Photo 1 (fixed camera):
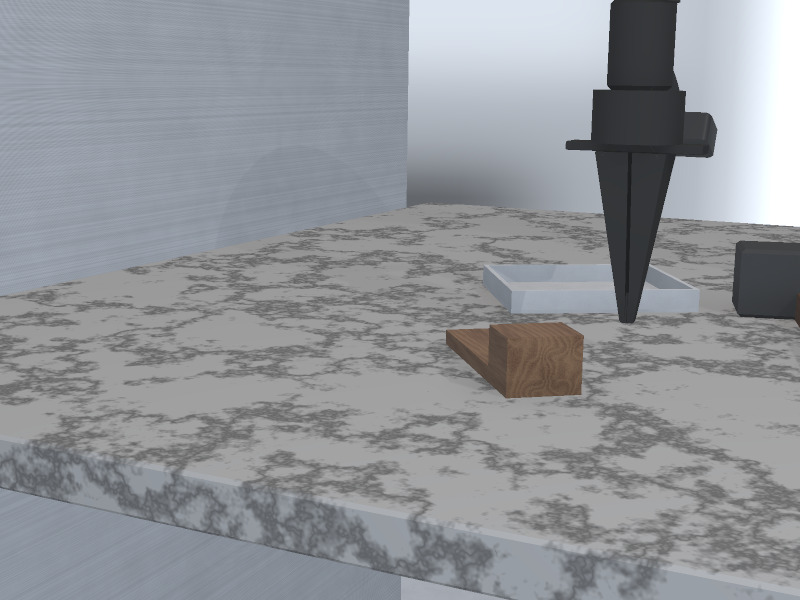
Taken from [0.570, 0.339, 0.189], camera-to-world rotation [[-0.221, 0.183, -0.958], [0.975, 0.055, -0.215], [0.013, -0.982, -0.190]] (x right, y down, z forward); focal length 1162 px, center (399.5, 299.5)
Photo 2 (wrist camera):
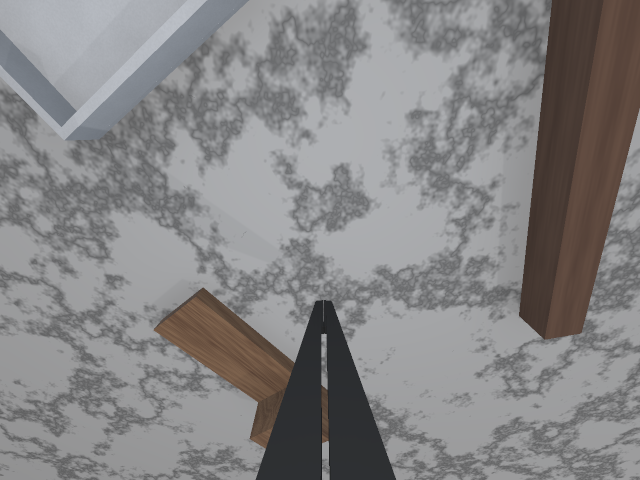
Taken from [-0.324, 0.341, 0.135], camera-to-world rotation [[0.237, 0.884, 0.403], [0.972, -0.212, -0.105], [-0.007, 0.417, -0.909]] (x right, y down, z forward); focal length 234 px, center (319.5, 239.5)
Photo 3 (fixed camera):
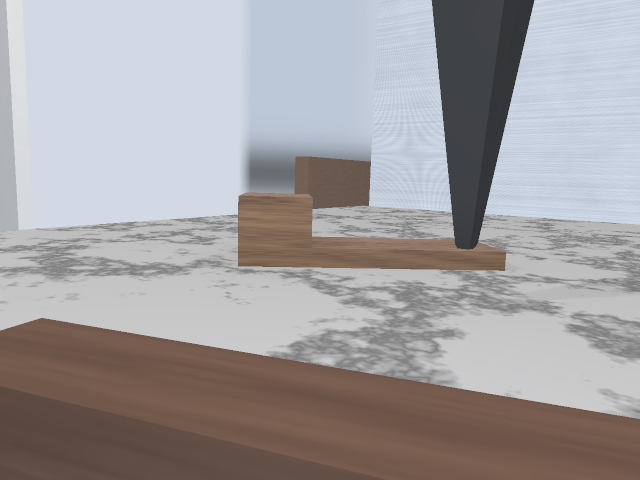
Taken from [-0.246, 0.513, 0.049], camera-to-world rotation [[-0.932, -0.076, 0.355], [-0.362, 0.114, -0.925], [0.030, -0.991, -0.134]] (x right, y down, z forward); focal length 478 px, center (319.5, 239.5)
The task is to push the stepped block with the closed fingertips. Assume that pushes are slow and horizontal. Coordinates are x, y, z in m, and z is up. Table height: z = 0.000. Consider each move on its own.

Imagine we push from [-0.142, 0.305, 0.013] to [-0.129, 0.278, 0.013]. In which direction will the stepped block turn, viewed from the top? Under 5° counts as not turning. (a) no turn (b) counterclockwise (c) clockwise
c

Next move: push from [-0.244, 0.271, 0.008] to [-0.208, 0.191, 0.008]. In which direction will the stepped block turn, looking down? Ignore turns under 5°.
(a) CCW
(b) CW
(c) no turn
a

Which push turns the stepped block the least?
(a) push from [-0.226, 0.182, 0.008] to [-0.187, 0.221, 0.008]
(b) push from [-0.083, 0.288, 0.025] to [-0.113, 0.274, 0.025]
(b)
